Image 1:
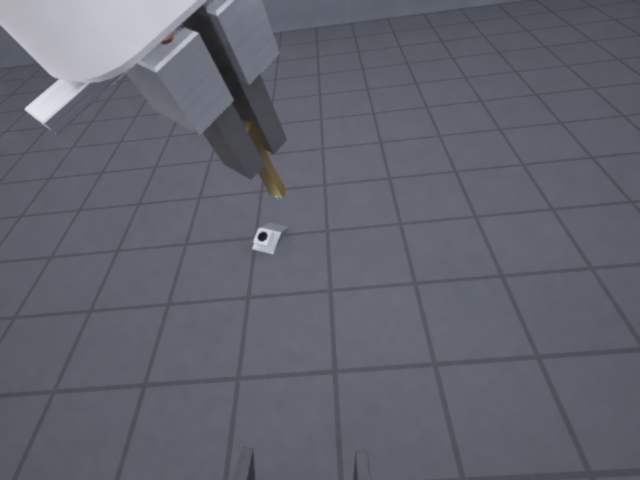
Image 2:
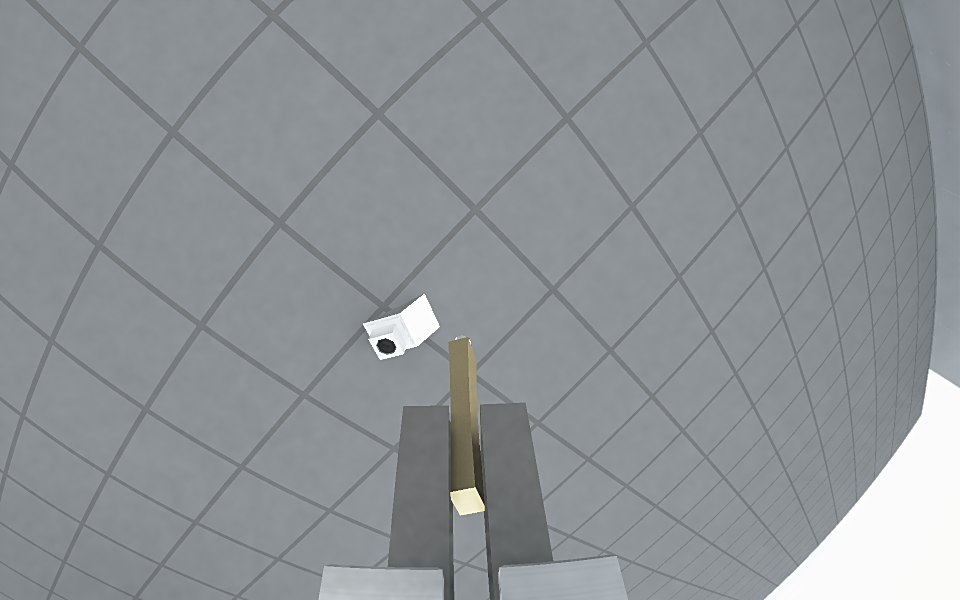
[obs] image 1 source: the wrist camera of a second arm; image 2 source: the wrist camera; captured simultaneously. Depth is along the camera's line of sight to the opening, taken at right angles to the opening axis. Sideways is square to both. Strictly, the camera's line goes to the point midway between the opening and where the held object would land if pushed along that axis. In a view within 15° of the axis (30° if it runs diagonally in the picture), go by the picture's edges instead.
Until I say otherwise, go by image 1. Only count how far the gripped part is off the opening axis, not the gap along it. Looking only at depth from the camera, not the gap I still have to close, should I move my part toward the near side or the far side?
Toward the near side.
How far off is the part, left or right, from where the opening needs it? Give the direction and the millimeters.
26.0 mm right
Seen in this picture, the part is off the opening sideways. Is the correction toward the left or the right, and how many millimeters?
Toward the left, 26.0 mm
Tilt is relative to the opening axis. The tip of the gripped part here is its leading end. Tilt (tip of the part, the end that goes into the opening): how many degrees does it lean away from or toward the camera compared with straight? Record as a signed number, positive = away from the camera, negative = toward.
-2°
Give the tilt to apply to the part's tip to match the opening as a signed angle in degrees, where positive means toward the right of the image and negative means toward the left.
+4°
